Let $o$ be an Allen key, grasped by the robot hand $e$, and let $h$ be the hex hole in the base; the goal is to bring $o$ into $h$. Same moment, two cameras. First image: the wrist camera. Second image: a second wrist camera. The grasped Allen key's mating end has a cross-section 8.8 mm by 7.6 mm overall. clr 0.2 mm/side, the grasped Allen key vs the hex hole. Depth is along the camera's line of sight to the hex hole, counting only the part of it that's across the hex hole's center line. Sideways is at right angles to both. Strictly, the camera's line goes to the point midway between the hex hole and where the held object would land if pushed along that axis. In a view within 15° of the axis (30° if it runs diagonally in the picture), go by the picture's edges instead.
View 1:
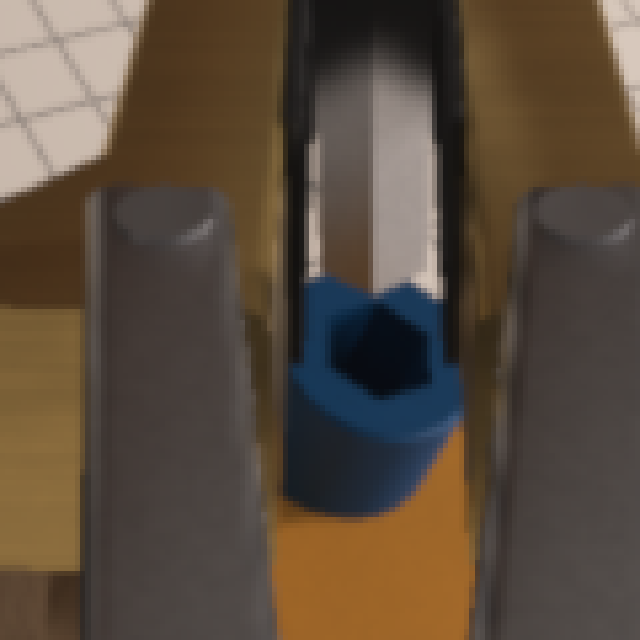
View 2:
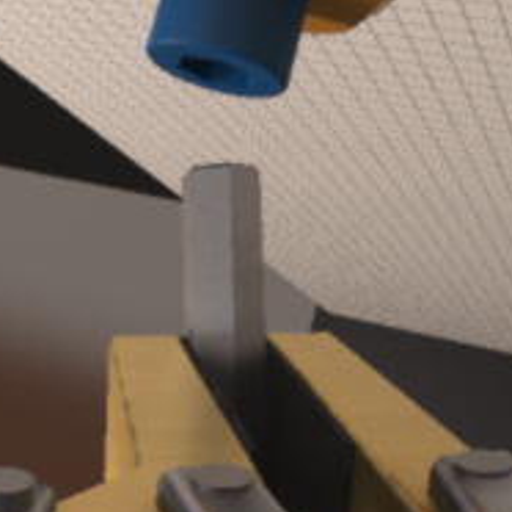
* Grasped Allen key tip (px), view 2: (220, 168)
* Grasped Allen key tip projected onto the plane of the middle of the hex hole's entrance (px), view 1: (334, 326)
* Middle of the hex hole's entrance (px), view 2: (215, 72)

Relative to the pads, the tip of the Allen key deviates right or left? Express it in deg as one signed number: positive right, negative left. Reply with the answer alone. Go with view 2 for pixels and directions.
0
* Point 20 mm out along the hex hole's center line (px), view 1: (468, 185)

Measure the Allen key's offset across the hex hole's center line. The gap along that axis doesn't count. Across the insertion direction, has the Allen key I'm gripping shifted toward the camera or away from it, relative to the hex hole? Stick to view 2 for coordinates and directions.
It has shifted away from the camera.
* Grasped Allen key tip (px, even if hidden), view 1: (373, 251)
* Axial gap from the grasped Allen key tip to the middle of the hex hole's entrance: 0.94 cm

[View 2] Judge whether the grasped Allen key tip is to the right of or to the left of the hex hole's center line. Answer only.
Right
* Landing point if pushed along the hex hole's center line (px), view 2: (243, 85)

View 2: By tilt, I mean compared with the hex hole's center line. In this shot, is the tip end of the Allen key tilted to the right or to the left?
It's tilted to the left.

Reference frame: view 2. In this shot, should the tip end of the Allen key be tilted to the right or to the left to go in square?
It should be tilted to the right.
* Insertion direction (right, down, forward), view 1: [-0.30, 0.71, 0.64]
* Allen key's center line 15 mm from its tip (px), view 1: (373, 113)
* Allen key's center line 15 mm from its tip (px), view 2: (224, 311)
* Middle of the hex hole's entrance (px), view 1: (378, 350)
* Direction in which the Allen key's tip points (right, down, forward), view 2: [0.00, -0.98, 0.19]
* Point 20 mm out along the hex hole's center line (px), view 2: (164, 253)
